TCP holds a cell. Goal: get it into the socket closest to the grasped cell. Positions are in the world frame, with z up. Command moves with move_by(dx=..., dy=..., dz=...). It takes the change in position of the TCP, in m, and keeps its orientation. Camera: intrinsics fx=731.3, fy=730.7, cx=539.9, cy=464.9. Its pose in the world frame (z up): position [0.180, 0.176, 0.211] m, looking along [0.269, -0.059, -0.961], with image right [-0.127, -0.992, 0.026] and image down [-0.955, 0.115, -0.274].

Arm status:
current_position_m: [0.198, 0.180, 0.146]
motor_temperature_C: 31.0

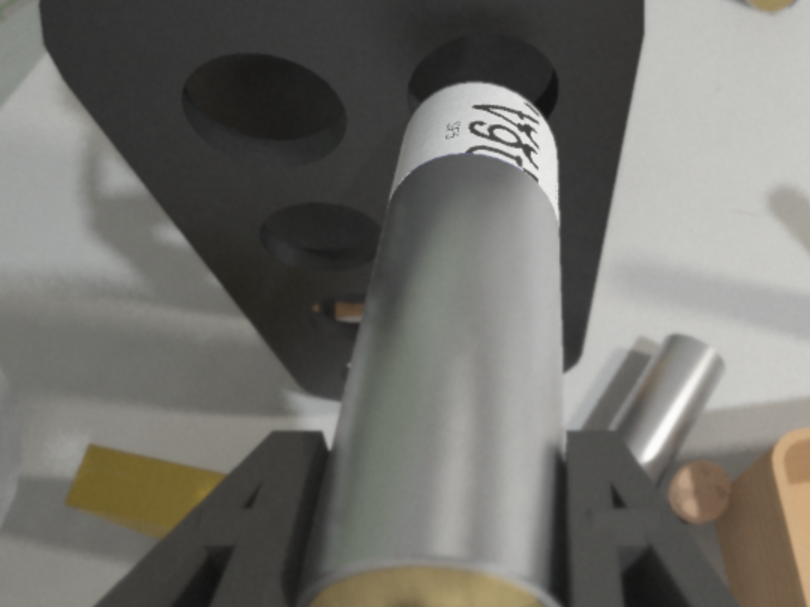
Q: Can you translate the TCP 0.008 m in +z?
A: move_by(dx=0.000, dy=0.000, dz=0.008)
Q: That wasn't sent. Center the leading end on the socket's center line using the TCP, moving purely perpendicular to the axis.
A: move_by(dx=0.000, dy=-0.002, dz=0.000)
